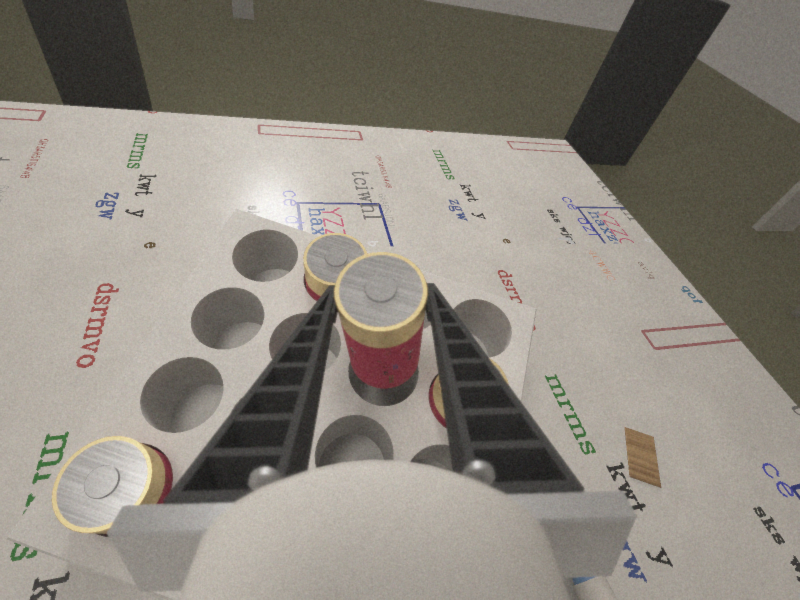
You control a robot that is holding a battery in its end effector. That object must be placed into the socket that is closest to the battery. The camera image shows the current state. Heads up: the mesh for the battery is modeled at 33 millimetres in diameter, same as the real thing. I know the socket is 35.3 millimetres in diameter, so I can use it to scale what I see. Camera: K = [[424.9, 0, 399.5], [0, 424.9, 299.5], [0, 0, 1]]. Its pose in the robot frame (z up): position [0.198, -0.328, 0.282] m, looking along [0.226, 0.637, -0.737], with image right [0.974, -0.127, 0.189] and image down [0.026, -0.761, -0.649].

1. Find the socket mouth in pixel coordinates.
(383, 371)

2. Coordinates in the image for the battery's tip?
(384, 355)

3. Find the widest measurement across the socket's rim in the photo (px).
71

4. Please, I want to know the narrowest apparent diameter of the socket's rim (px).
67

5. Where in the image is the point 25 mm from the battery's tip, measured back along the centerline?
(383, 332)

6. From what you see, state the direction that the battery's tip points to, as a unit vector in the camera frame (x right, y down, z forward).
[-0.01, 0.50, 0.87]

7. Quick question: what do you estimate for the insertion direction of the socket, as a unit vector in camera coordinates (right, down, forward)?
[-0.13, 0.49, 0.86]

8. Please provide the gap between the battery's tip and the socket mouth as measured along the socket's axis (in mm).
11.6

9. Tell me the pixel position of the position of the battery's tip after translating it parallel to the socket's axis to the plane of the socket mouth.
(382, 363)

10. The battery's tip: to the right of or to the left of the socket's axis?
Left

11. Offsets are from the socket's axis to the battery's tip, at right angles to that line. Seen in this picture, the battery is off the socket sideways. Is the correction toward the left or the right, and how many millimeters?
Toward the right, 1.6 mm

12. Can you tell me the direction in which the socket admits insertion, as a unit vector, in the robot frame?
[0.08, 0.19, -0.98]

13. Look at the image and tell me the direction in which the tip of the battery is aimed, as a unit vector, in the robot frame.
[0.20, 0.18, -0.96]

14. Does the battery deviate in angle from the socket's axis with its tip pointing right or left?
Right

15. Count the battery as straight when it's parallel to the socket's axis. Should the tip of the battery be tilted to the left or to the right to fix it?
The tip should be tilted to the left.

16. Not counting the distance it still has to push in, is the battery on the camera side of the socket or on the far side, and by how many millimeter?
On the far side, 3.4 mm.

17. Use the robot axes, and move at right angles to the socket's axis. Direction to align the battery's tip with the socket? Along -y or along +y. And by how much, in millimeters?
3.7 mm -y

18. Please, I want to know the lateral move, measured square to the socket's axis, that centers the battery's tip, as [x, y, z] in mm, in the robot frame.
[0.4, -3.7, -0.7]
